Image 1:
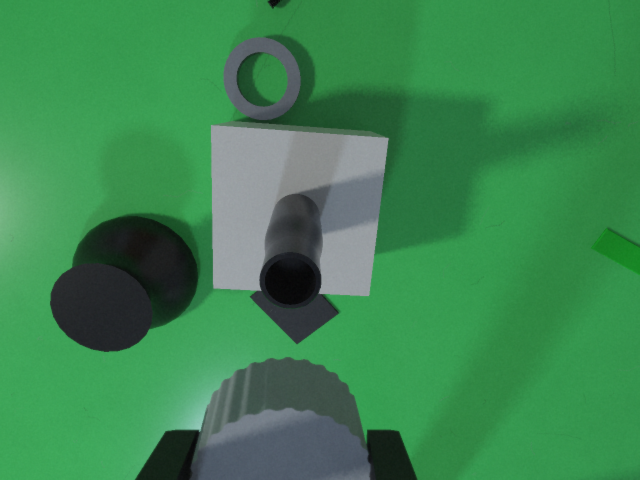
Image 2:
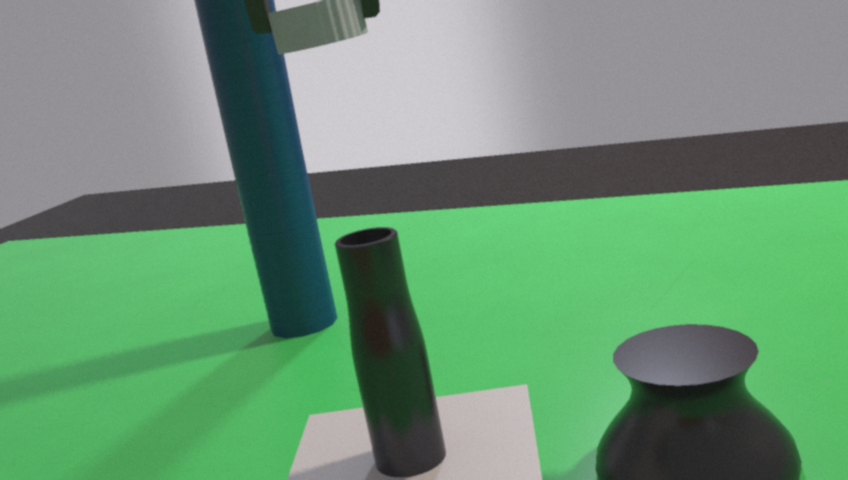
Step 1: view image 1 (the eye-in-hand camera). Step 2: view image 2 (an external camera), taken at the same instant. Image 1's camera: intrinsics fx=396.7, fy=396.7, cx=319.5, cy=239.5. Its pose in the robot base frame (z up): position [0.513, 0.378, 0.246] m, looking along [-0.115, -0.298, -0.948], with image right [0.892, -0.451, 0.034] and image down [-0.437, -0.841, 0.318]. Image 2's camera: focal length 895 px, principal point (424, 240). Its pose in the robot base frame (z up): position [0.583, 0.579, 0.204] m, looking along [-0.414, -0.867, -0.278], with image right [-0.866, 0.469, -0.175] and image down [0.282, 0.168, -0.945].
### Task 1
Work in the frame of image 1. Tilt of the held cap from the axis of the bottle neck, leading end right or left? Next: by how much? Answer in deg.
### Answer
Left, 3°
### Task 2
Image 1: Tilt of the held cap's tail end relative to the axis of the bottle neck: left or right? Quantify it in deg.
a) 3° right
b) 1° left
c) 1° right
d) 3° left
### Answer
a
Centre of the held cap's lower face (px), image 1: (282, 422)
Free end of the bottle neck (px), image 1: (290, 281)
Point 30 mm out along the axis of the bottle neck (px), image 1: (285, 333)
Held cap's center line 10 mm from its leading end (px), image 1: (282, 472)
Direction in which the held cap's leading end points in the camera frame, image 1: [-0.08, -0.32, 0.94]
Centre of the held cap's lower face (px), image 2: (323, 43)
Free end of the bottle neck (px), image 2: (365, 236)
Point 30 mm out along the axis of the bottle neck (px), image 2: (346, 140)
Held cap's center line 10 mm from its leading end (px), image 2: (314, 8)
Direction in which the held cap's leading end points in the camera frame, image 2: [0.22, 0.93, 0.28]
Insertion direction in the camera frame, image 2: [0.17, 0.94, 0.28]
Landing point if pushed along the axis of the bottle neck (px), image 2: (363, 237)
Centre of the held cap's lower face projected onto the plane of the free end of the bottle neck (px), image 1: (293, 281)
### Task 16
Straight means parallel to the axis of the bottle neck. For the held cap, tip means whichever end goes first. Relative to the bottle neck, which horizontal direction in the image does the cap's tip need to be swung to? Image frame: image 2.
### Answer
Left
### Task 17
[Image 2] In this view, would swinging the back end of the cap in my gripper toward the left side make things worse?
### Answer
Yes
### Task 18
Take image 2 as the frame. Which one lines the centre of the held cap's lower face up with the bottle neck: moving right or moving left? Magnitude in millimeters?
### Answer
Right, 1 mm
